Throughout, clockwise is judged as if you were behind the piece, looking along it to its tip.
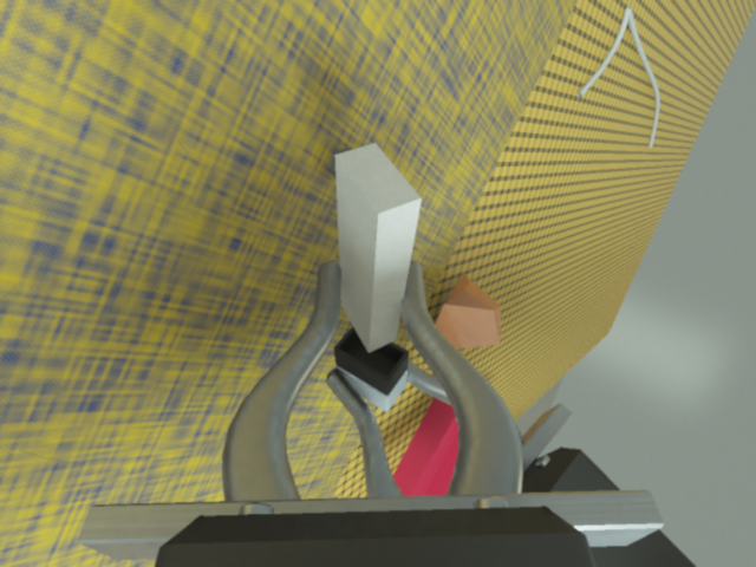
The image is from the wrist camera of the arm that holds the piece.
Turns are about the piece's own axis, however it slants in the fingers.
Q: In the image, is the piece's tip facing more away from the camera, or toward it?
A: Away
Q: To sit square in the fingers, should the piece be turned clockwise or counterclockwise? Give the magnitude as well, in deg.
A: 27° clockwise
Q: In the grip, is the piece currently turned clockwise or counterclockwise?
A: Counterclockwise
